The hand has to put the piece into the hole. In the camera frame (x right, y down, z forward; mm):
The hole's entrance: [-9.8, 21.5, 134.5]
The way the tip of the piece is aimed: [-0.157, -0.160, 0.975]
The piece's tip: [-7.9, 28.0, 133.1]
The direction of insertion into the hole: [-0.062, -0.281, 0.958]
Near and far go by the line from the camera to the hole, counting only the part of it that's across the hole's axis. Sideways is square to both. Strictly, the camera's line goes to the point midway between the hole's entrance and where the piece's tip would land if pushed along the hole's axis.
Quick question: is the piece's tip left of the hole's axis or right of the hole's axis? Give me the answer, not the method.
right

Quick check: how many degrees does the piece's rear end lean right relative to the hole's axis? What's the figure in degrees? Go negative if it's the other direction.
5

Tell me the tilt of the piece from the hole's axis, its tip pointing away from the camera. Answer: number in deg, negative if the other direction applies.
7

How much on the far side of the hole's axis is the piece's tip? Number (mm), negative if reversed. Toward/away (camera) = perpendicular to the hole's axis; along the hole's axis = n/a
5.8
